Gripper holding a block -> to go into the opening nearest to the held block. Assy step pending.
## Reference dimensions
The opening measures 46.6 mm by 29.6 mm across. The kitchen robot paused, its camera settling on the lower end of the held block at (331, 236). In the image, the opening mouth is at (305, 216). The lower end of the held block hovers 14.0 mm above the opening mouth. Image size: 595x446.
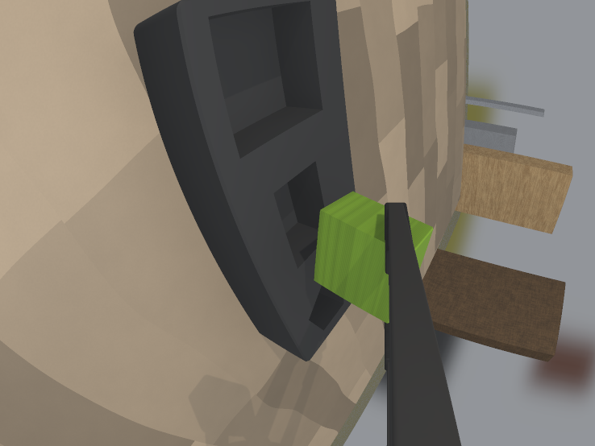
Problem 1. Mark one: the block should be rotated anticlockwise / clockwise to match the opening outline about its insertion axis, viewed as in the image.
anticlockwise
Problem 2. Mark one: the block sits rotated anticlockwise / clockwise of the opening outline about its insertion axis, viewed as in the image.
clockwise
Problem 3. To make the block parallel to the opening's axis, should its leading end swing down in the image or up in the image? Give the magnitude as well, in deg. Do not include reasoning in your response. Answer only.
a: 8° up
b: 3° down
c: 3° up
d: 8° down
d
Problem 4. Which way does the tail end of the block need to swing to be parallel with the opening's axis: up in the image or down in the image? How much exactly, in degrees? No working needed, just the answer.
Up, 8°
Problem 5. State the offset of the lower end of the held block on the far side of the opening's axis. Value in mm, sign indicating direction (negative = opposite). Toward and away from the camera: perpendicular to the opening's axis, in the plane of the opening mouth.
6.3
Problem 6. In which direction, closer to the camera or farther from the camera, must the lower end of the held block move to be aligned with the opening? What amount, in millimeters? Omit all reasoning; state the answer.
Closer, 6.3 mm
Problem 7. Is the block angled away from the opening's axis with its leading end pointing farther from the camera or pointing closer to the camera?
Closer
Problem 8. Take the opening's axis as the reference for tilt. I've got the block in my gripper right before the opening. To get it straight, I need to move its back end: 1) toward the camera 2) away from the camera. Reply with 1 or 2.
1
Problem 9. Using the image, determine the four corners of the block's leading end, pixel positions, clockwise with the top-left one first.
(320, 210), (350, 192), (341, 256), (313, 278)
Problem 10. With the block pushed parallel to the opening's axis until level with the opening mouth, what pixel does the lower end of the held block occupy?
(309, 228)
